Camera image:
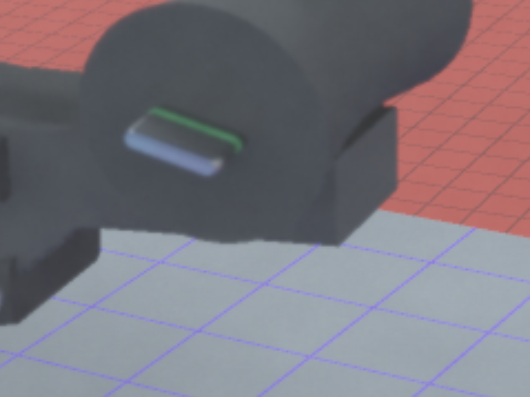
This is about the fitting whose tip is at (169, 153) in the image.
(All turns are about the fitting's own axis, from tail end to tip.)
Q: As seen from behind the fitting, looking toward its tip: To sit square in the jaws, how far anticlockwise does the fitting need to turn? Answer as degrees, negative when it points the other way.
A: -14
